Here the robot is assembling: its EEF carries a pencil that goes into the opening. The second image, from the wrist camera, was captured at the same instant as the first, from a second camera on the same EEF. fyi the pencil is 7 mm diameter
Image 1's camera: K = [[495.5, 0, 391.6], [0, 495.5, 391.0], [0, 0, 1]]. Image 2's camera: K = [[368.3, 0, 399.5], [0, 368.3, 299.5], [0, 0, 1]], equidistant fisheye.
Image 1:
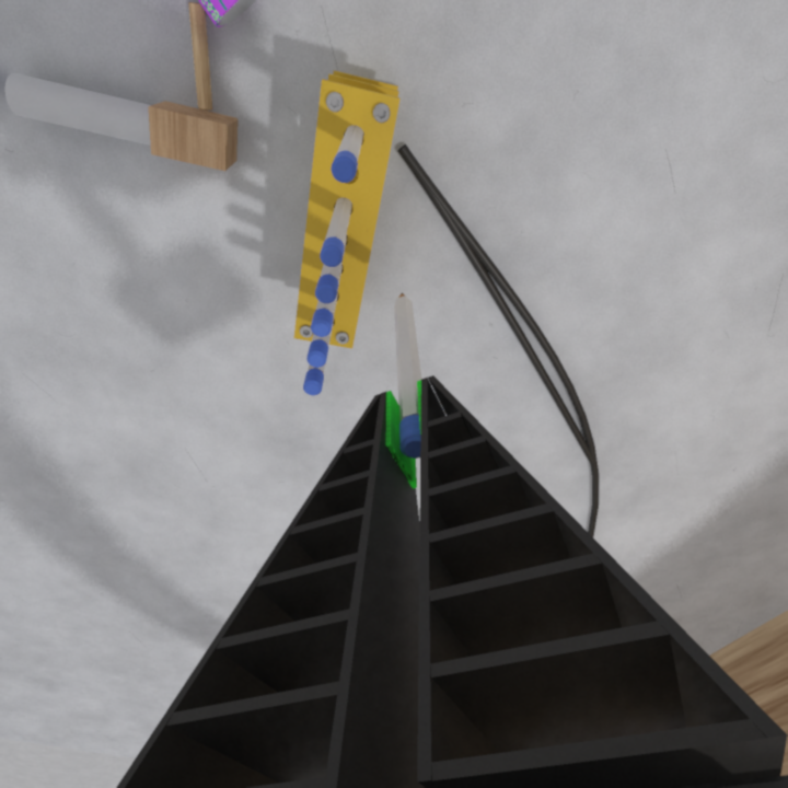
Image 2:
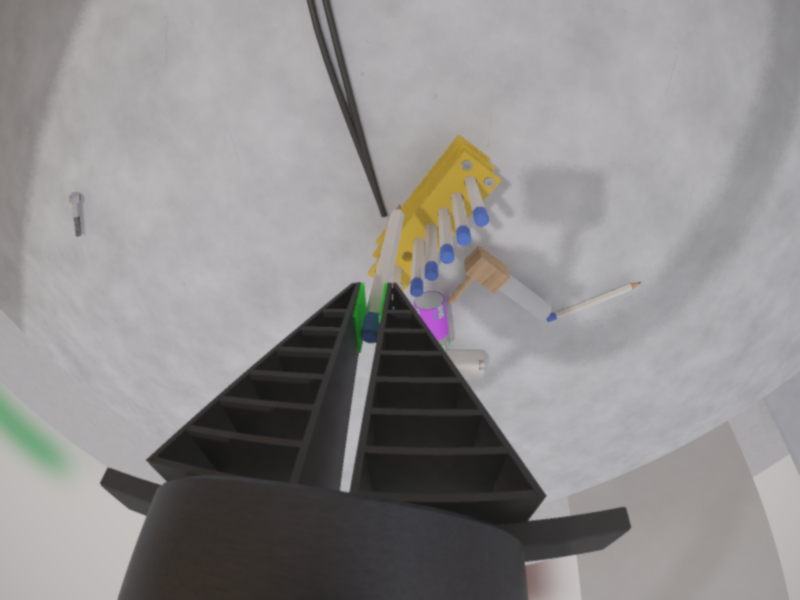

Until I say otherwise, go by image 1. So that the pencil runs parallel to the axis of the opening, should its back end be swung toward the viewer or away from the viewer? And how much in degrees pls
away, 4°
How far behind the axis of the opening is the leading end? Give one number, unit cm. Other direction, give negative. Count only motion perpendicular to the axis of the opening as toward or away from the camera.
3.8
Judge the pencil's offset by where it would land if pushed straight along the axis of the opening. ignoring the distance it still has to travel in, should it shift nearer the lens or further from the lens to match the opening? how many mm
nearer the lens, 38 mm
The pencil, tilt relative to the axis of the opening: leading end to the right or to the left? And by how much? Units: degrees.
0°
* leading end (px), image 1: [402, 293]
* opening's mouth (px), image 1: [348, 173]
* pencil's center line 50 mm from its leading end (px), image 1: [407, 352]
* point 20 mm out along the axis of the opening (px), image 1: [344, 187]
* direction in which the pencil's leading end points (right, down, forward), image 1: [-0.01, -0.53, 0.85]
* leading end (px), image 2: [399, 205]
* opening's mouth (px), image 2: [407, 256]
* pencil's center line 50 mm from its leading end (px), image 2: [387, 257]
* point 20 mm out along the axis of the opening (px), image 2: [405, 273]
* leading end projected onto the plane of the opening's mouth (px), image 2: [402, 192]
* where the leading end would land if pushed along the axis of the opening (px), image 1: [401, 273]
